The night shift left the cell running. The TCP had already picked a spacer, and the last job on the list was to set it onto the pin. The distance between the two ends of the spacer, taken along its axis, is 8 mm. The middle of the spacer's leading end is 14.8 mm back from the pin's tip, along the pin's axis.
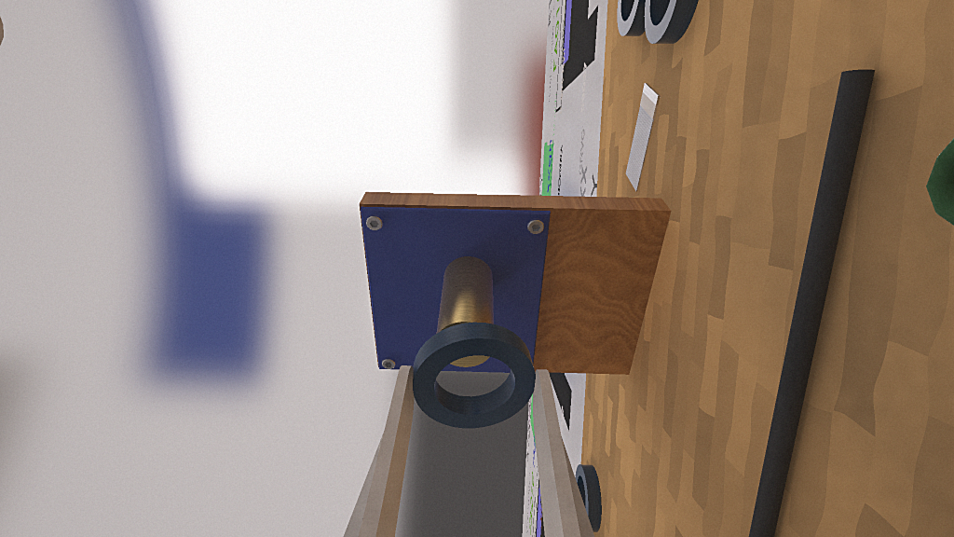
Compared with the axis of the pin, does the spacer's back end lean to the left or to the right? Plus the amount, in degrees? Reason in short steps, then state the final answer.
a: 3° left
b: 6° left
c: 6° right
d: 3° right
Leading end at (472, 368)
10 mm back along its center line: (475, 391)
If it were straight, that would be at (471, 391)
The difference has a component of 3.7 px to the right
At about 3.3 px/mm, that's 3.7 / 3.3 = 1.1 mm
Its back end leans asin(1.1 / 10) = 6° that way, so its leading end points to the left
=> c
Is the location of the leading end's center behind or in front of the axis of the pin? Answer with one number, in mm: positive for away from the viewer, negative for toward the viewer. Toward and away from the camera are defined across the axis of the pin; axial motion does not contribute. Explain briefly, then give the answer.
Leading end at (472, 368), pin at (464, 345)
Gap along the axis ≈ 14.8 mm
Pushed straight on, it lands at (473, 338)
Its miss has a component of 6.8 px toward the viewer
Scale that way ≈ 2.21 px/mm
Offset = 6.8 / 2.21 = 3.1 mm
=> -3.1
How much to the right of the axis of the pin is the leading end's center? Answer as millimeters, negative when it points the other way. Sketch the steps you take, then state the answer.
Leading end at (472, 368), pin at (464, 345)
Gap along the axis ≈ 14.8 mm
Pushed straight on, it lands at (473, 338)
Its miss has a component of 8.3 px to the right
Scale that way ≈ 2.87 px/mm
Offset = 8.3 / 2.87 = 2.9 mm
=> 2.9
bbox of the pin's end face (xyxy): [435, 321, 494, 367]
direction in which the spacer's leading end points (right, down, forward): [-0.08, -0.53, 0.85]
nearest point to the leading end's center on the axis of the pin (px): (463, 375)
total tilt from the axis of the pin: 6°
